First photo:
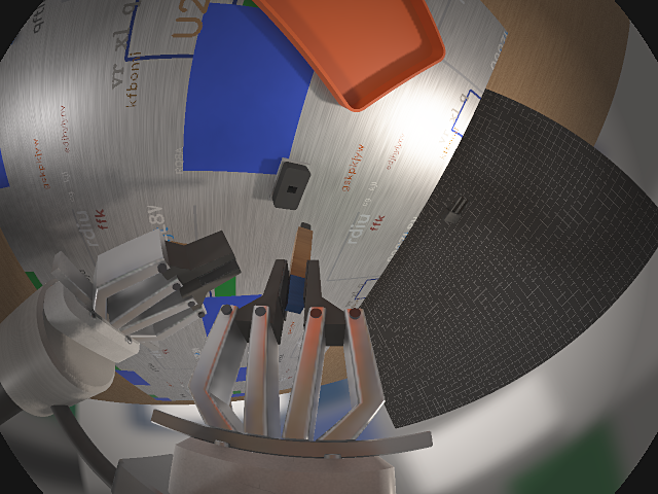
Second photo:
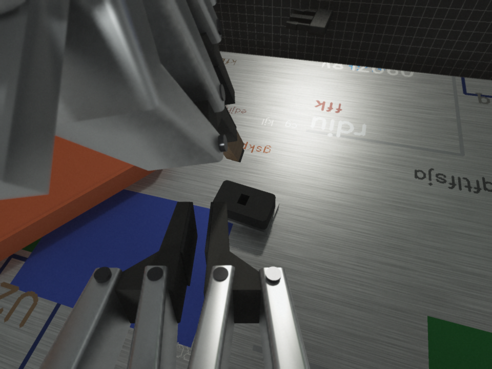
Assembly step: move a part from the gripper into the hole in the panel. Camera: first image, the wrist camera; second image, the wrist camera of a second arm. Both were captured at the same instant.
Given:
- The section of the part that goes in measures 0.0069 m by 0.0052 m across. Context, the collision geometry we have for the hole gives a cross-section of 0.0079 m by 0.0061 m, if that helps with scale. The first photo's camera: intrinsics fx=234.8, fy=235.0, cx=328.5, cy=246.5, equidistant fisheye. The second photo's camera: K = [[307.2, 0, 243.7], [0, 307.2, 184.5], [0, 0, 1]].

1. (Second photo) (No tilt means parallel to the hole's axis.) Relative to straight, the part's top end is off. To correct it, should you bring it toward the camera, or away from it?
away

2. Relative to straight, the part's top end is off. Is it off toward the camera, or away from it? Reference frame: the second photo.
toward

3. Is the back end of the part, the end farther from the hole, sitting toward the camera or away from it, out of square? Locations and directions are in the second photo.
Toward the camera

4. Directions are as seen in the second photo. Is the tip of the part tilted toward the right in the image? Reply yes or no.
yes

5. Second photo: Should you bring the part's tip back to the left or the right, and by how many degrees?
The left, 9°

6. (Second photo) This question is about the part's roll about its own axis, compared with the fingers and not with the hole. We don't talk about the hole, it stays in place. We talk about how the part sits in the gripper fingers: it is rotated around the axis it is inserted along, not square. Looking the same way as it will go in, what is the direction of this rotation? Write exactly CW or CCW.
CW

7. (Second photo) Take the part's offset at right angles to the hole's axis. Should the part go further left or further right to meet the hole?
left

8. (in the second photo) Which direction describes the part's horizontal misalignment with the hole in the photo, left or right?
Right
